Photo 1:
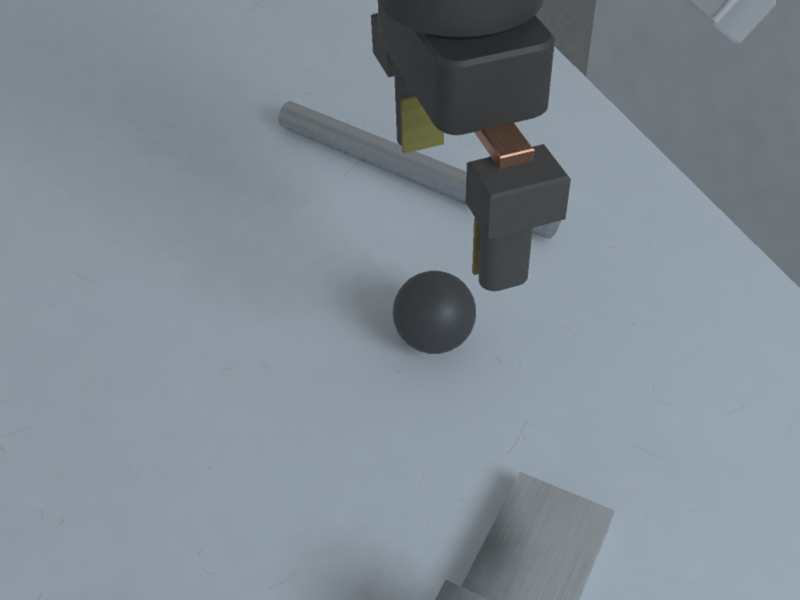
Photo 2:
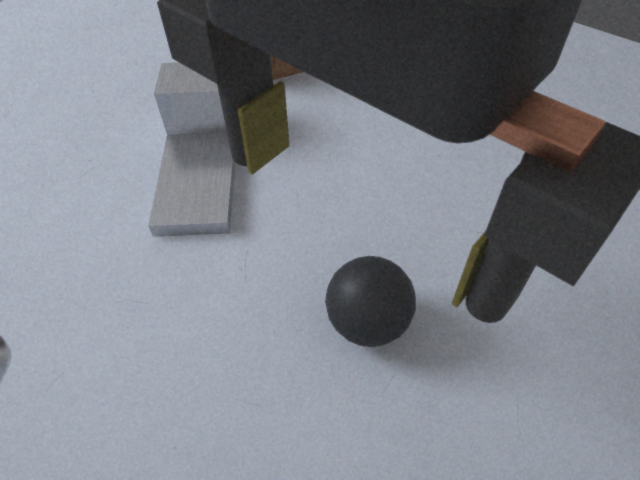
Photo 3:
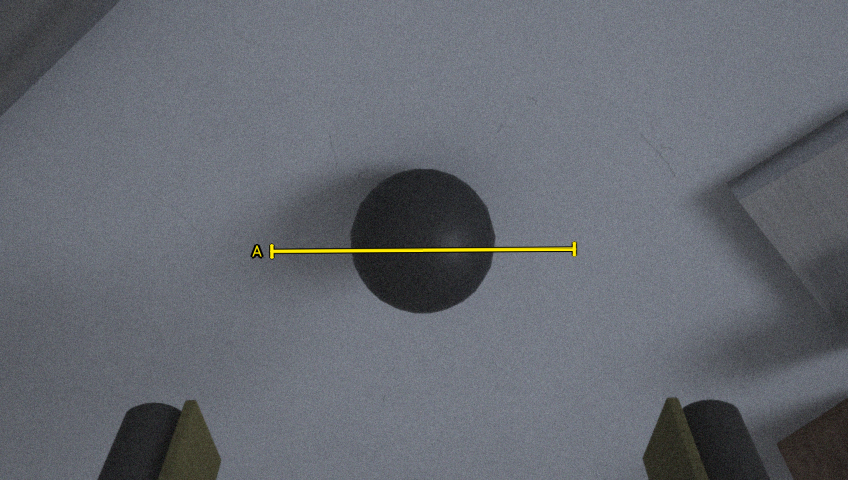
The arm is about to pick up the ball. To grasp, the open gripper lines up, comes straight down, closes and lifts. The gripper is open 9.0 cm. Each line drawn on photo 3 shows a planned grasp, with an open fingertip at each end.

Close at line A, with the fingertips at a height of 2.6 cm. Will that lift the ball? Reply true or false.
true
